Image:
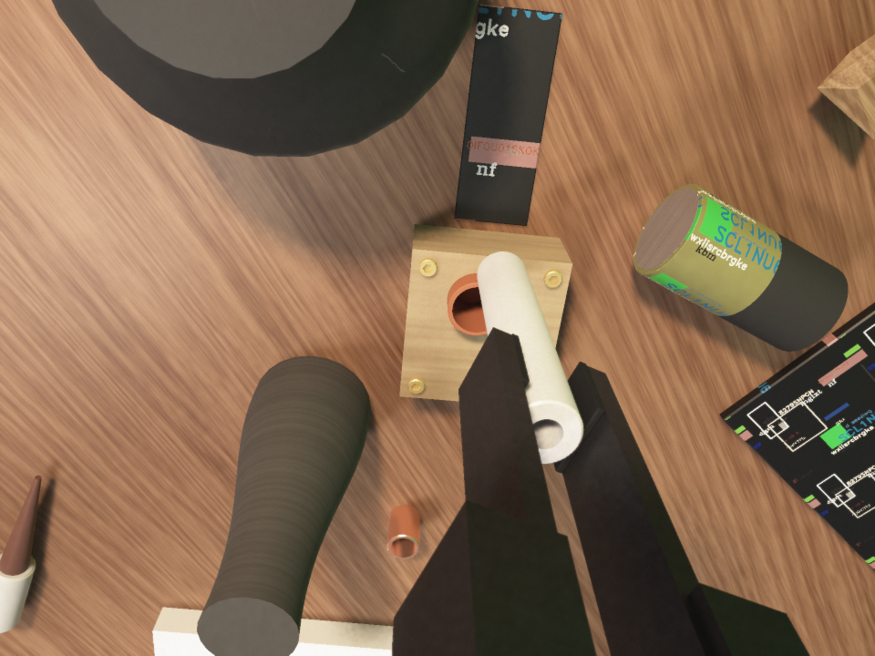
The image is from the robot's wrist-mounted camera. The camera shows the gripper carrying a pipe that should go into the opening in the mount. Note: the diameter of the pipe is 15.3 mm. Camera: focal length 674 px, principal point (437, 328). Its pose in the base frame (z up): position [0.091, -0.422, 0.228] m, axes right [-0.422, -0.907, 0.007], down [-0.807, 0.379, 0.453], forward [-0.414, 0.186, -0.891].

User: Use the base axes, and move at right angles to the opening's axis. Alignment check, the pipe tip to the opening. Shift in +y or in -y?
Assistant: +y
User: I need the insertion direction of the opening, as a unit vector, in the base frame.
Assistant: [0.00, 0.00, -1.00]
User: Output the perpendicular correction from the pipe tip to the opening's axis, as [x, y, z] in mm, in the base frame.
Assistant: [-8.8, 11.8, 0.0]
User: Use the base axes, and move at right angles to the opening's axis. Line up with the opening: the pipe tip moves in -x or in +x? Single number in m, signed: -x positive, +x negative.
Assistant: 0.0088
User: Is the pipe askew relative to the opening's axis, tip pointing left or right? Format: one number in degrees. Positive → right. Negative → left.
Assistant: -1
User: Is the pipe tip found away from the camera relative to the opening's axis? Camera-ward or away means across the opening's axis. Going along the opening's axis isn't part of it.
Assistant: no
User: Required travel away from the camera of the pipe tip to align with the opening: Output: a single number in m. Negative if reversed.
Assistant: 0.0113
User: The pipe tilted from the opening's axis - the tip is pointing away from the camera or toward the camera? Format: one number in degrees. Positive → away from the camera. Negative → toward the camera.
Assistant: 0
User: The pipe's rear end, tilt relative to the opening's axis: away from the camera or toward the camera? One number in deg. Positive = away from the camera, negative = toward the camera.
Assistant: 0
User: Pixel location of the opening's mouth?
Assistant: (477, 310)
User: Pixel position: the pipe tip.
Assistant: (501, 274)
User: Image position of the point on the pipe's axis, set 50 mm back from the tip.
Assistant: (522, 352)
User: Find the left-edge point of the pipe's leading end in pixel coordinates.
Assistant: (477, 279)
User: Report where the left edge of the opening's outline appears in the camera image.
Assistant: (452, 314)
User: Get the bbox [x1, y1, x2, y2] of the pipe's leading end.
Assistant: [476, 251, 526, 297]
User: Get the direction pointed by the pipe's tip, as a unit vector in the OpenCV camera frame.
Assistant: [-0.02, -0.45, 0.90]
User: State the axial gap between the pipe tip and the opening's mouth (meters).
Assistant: 0.0020 m
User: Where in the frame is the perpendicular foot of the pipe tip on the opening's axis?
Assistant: (477, 312)
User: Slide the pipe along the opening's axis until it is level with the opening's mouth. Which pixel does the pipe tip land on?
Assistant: (501, 272)
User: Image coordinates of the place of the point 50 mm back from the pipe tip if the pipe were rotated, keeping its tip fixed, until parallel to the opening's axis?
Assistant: (520, 353)
